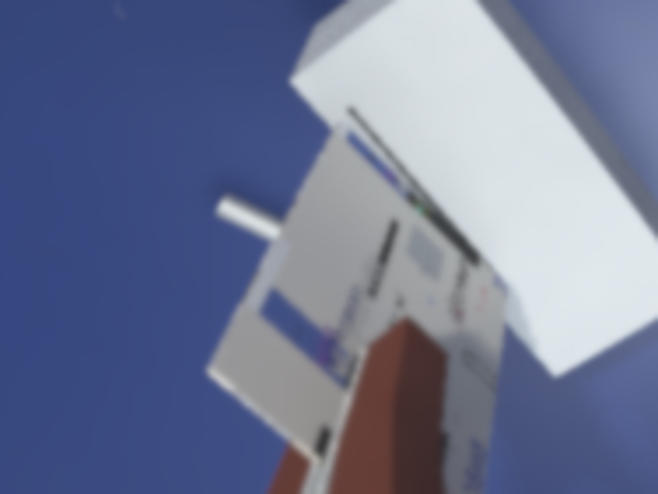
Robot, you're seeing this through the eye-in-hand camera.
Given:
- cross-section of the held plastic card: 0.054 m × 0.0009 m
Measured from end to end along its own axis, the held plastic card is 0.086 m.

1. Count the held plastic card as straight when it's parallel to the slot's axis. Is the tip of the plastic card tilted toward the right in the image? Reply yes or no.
yes

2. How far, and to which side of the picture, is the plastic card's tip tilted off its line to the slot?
6° to the right

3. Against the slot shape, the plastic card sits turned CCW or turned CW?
CCW

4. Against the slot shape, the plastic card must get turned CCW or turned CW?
CW

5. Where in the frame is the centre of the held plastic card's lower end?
[426, 206]

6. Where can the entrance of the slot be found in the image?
[427, 197]

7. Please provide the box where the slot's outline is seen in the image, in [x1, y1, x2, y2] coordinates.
[348, 108, 499, 278]

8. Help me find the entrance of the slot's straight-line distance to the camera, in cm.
21.5 cm

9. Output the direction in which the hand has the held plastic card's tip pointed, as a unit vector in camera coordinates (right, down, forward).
[0.07, -0.54, 0.84]

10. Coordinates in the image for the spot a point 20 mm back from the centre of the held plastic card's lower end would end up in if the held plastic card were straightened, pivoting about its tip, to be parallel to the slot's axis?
[422, 254]

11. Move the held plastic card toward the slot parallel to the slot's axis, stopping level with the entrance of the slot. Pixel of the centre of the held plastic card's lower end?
[427, 197]
